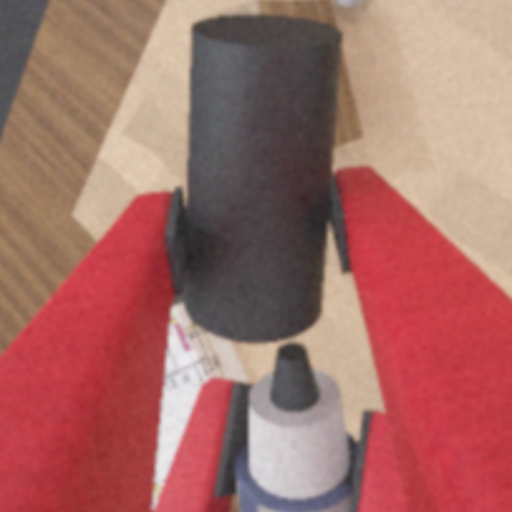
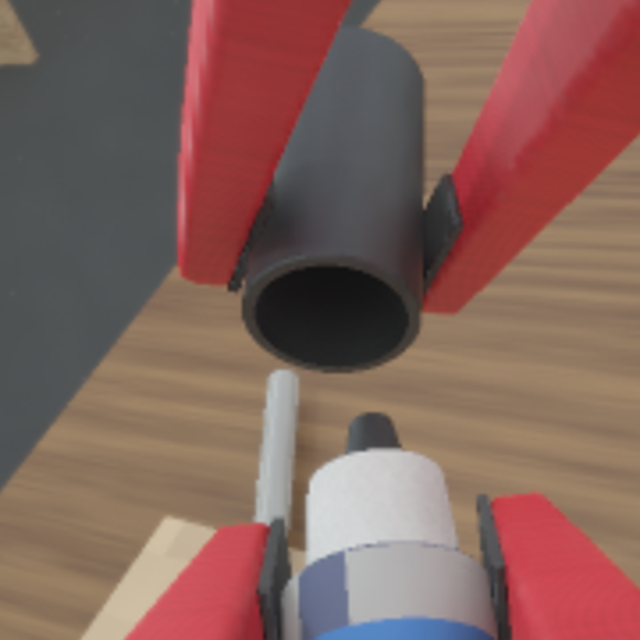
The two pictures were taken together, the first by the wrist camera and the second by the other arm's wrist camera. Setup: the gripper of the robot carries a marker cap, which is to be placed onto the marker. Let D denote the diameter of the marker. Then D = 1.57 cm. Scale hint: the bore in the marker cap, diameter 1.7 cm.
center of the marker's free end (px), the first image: [291, 351]
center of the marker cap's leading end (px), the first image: [253, 303]
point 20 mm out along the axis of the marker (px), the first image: [282, 230]
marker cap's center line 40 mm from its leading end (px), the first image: [266, 31]
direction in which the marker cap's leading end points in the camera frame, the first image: [-0.05, 0.97, 0.24]
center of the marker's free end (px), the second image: [371, 424]
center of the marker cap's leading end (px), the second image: [331, 318]
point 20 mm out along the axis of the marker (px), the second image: [358, 284]
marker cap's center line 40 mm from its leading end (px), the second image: [350, 92]
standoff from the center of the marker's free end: 10.8 mm
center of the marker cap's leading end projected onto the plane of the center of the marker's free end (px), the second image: [337, 399]
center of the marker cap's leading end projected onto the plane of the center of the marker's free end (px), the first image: [258, 369]

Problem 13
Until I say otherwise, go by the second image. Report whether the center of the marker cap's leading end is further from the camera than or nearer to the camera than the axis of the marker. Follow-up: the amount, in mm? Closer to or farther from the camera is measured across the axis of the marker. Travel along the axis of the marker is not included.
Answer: nearer, 5.3 mm

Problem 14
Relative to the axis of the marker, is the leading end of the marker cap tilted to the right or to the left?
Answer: left

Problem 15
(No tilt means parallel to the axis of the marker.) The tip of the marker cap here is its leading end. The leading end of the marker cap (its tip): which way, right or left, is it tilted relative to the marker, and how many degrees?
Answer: Left, 7°

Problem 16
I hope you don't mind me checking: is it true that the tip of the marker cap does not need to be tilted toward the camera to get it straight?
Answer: Yes

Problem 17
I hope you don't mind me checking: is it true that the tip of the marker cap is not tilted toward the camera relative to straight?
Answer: No

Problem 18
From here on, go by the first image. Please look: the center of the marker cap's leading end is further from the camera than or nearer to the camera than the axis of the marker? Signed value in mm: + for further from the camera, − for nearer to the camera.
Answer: -3.7
